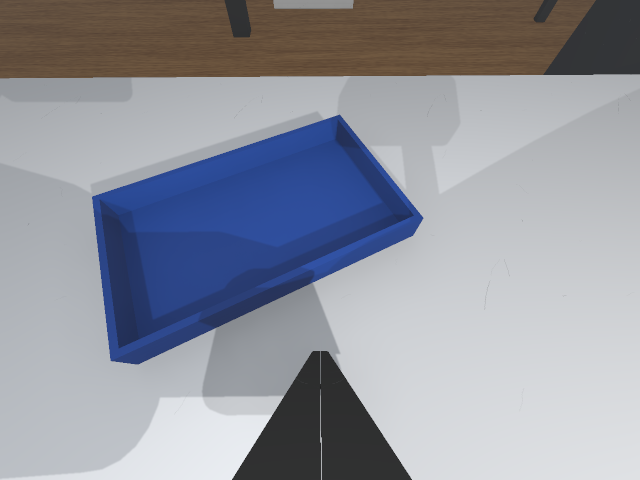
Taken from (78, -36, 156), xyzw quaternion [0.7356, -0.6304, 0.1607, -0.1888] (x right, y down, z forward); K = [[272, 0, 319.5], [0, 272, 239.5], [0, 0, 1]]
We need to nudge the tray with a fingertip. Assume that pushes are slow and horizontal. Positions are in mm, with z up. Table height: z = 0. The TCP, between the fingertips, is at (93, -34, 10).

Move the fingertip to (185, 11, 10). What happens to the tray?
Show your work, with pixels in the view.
The push goes from (320, 353) to (276, 196).
In the view, it goes mostly up.
The center of mass is at (258, 220).
The push's line passes right of the center of mass.
Pushing up, right of the center of mass, turns it counterclockwise.
Answer: It slides, and turns counterclockwise by about 20° (seen from above).

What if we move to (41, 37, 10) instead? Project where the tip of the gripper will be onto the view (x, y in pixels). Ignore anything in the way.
(138, 455)

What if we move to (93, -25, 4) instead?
(303, 352)
